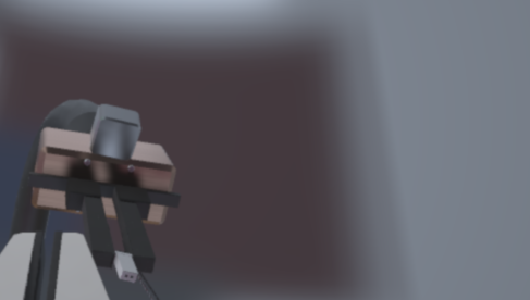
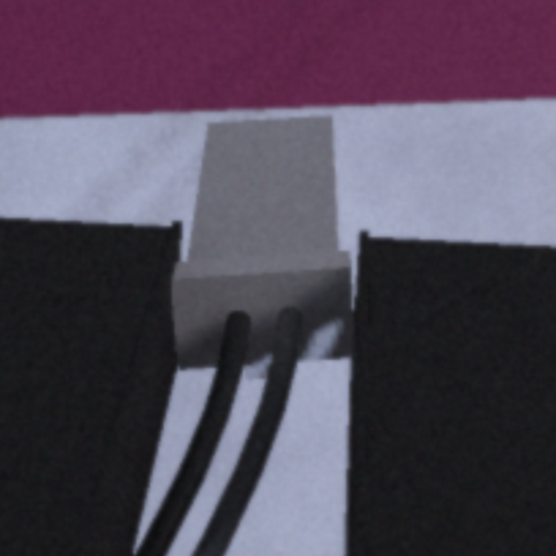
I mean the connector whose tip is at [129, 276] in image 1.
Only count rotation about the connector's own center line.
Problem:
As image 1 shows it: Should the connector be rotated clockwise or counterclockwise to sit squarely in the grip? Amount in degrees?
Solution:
counterclockwise, 6 degrees

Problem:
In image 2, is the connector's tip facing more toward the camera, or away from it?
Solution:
away

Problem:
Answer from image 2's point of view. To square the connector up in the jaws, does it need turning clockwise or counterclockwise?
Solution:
clockwise

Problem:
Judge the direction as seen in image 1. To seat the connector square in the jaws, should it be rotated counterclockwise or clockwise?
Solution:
counterclockwise
